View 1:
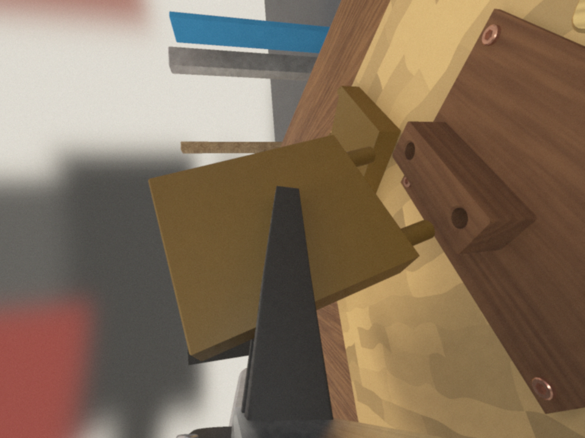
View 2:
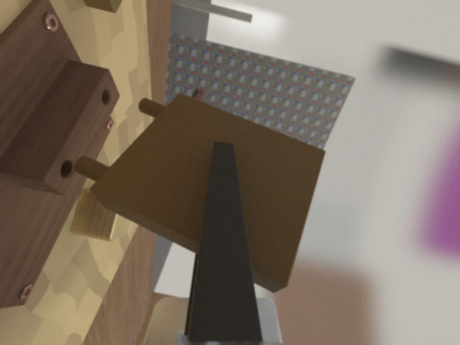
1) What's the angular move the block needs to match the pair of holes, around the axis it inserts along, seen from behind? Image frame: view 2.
8 degrees counterclockwise
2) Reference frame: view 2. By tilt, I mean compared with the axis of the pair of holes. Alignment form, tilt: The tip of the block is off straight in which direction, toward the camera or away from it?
The tip is off straight by 11° away from the camera.
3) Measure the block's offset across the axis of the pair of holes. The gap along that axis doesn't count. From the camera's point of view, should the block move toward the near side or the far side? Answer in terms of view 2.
Toward the far side.
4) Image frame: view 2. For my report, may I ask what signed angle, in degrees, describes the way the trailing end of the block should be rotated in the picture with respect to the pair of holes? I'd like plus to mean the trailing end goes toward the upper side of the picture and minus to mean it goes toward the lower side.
+10°
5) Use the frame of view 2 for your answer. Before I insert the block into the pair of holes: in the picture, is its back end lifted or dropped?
Dropped
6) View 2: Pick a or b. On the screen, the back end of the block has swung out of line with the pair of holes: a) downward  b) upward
a
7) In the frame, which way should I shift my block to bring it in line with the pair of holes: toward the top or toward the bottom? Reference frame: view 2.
bottom
